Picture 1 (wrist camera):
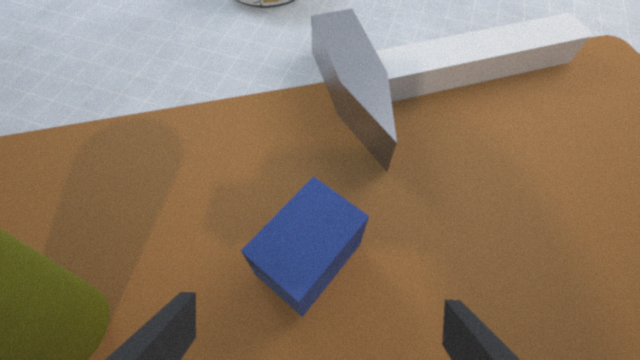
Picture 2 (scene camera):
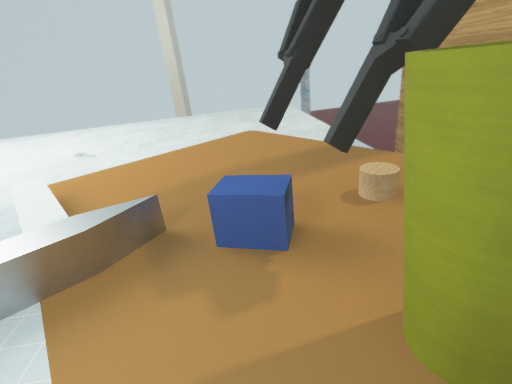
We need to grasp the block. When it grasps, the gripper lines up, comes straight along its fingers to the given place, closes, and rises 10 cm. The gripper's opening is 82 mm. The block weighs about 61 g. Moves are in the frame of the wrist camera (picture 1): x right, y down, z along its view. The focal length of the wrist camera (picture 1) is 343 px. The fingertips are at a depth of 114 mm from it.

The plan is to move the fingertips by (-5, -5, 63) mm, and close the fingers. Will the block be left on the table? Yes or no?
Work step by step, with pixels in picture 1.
Open fingertips: (230, 258) and (390, 263)
Their height above the table: 13 mm
Way in: clear.
The fingers overlap it by 36 mm from their tips.
Width at the pads: 49 mm
Once gripped, the pads press on it about 10° from head-on.
Weight: about 61 g
Center of mass: (307, 247)
The pads can hold that.
Answer: No
